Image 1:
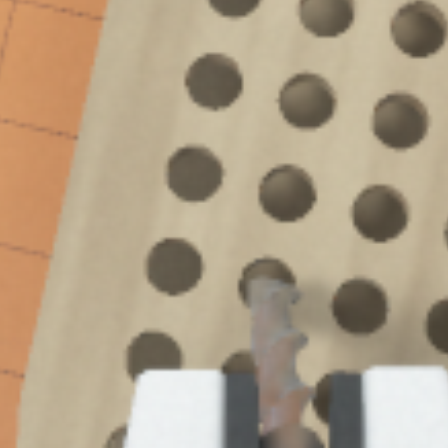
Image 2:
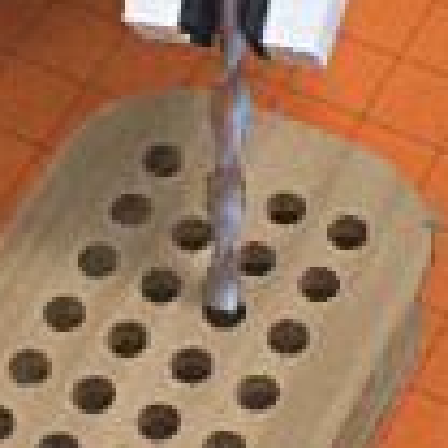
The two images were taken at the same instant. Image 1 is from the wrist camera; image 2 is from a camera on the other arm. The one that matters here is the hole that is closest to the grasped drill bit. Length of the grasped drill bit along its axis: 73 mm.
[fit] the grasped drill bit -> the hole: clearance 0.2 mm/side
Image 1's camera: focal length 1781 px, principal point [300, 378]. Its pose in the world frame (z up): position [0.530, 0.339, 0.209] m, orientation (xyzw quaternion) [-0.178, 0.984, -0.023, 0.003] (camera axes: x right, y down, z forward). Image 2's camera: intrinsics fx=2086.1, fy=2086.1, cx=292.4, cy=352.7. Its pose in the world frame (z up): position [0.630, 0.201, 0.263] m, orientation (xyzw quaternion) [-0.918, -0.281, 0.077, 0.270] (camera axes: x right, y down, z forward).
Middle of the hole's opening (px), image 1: [267, 286]
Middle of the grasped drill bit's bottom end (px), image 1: [274, 291]
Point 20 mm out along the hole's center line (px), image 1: [263, 263]
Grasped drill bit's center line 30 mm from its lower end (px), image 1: [285, 404]
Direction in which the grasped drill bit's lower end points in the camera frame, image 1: [-0.05, -0.36, 0.93]
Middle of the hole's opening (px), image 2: [224, 311]
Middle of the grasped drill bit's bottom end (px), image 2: [220, 303]
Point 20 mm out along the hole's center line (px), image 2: [221, 222]
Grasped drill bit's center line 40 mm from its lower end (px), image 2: [233, 26]
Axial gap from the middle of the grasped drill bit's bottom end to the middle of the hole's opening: 0.8 mm
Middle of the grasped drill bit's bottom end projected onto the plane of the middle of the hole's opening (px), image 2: [220, 307]
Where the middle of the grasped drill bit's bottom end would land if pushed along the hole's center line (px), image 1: [274, 292]
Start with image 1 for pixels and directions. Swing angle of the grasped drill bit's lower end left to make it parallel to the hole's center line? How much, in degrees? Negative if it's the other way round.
-2
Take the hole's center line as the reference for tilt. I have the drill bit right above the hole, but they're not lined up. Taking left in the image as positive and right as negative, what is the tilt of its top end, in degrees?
-2°
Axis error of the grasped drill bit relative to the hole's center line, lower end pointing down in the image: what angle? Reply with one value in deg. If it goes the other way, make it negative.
-24
